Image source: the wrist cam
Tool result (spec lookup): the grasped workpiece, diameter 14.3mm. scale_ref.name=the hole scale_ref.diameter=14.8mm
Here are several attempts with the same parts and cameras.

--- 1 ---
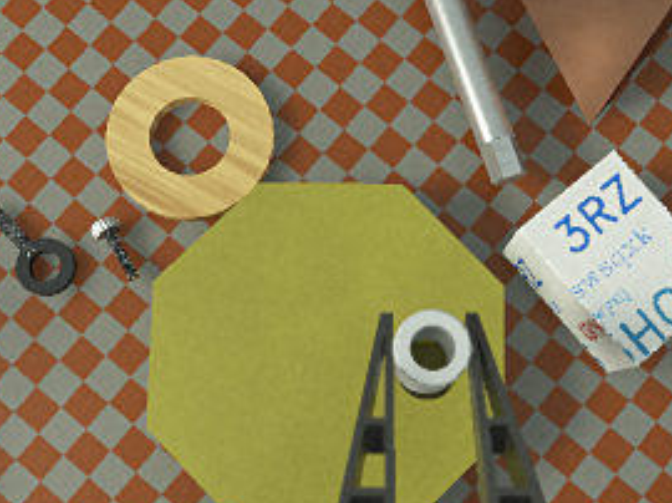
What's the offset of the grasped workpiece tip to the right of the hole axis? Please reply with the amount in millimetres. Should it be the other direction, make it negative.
-1.4

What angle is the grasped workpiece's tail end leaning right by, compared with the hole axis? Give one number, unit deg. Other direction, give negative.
0

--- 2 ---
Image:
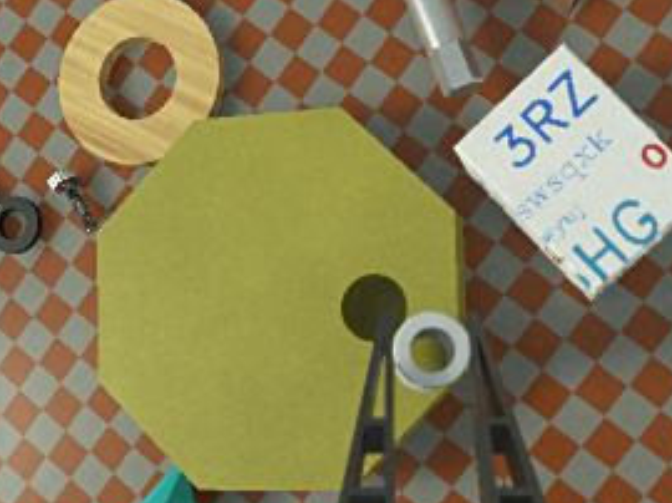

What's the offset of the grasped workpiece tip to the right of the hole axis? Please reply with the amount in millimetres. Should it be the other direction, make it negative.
12.0

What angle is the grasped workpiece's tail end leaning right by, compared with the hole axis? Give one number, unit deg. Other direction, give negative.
12

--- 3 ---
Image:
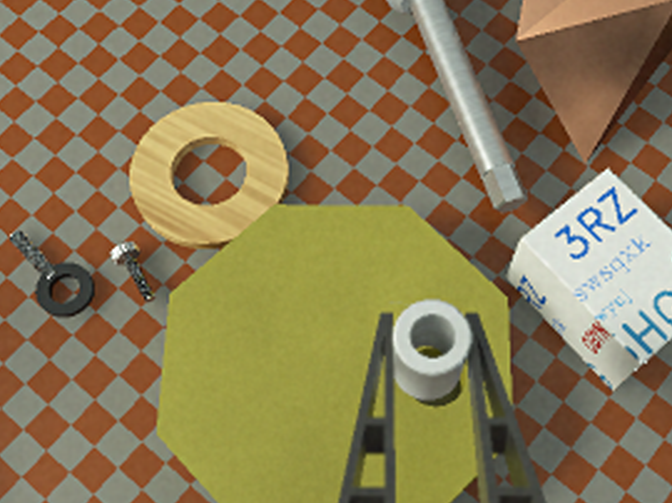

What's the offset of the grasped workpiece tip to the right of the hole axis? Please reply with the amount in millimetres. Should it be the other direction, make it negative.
-3.4

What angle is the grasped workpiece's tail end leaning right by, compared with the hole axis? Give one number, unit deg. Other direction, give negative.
0

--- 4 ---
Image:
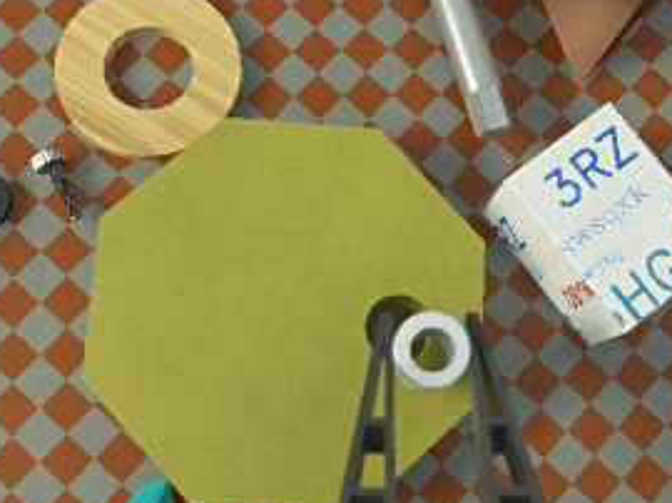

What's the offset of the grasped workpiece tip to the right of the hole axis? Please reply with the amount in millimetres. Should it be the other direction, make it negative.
5.3

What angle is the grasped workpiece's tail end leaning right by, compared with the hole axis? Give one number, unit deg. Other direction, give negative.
-4
